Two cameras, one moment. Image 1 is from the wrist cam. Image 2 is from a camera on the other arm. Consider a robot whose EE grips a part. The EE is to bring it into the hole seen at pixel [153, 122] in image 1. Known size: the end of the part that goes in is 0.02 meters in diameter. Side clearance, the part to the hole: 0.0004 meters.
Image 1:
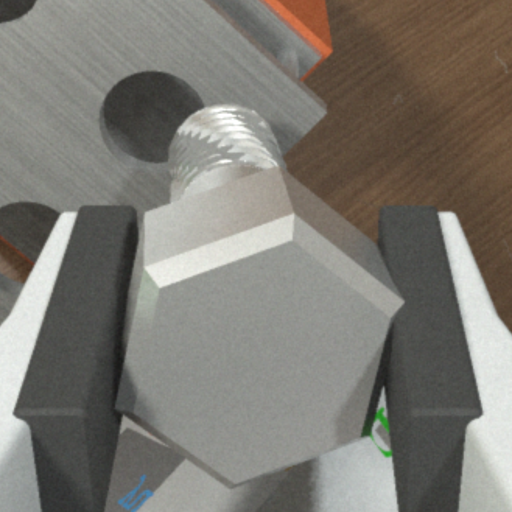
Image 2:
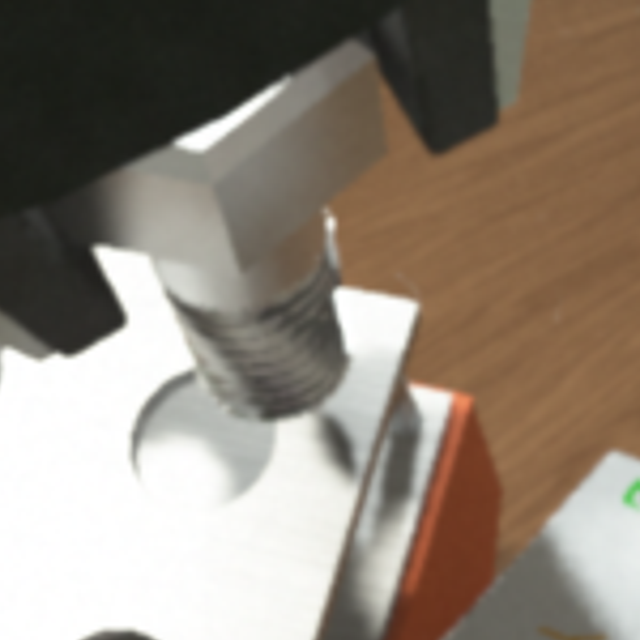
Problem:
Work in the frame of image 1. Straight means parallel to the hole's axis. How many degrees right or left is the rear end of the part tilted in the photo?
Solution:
7.1° right.

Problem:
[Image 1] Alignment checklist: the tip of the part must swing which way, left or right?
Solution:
right

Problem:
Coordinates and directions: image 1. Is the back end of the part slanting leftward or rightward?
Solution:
It slants rightward.

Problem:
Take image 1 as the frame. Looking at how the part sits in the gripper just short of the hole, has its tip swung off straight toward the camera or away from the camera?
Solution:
Its tip has swung 3.3° away from the camera.

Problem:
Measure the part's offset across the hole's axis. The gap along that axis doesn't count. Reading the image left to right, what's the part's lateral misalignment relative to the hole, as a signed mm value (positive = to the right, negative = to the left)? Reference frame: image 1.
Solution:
+13.9 mm

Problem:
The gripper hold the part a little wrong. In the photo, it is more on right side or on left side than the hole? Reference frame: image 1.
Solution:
Right side
